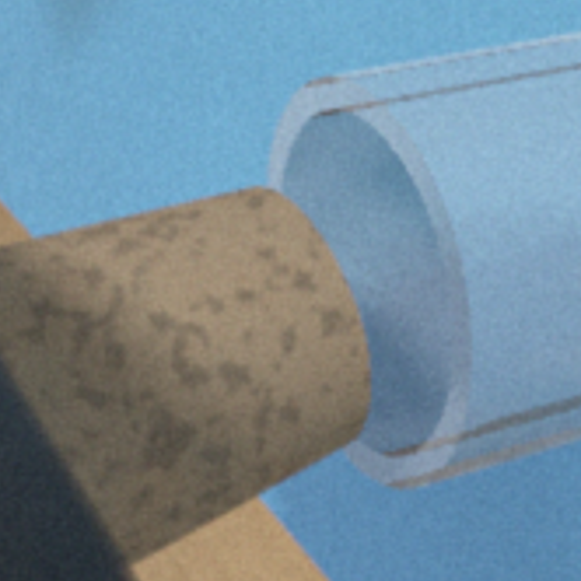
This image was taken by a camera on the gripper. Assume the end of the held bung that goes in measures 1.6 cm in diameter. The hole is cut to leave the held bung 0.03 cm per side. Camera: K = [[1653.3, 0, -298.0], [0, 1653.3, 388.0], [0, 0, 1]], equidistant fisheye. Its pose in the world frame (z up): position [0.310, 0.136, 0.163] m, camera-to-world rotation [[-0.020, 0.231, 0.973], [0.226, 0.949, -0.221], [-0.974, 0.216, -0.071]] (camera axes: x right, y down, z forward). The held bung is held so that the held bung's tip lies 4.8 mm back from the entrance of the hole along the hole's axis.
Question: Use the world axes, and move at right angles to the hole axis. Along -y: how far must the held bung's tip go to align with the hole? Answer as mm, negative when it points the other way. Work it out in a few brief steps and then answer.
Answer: Move toward the bottom of the picture ≈ -0.8 mm, along [0.19, 0.98, 0.00]
Move to the far side ≈ 2.3 mm, along [0.98, -0.19, 0.00]
y: -0.8 × 0.98 + 2.3 × -0.19 = -1.2 mm
So: 1.2
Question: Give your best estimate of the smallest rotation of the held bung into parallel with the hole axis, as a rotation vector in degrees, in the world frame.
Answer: [7, -1, 0]
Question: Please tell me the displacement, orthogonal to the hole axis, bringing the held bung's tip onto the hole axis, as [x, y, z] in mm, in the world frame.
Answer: [2.1, -1.2, 0.0]
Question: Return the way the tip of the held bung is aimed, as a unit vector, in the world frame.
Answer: [-0.01, -0.13, -0.99]
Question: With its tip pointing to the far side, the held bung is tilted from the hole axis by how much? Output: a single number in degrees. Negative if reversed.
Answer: 1
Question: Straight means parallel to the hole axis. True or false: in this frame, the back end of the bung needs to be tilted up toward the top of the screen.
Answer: True
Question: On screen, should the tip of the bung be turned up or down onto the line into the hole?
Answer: down
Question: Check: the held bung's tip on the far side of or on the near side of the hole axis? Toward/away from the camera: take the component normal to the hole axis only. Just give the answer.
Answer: near side
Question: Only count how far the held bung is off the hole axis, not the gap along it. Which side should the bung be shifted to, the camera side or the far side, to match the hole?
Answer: The far side, 2.3 mm.
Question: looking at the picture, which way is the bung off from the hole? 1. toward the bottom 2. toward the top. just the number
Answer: 1
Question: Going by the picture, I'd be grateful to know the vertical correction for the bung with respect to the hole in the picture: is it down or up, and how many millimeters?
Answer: Up, 0.8 mm
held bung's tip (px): (294, 317)
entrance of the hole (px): (359, 284)
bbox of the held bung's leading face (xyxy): [225, 186, 371, 445]
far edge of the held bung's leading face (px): (242, 329)
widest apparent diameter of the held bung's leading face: 274 px
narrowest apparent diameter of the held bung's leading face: 115 px
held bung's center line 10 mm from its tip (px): (99, 393)
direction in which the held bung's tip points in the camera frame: [0.94, -0.34, 0.09]
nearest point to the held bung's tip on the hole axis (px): (270, 304)
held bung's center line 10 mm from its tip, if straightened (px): (89, 365)
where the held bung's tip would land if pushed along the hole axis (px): (385, 296)
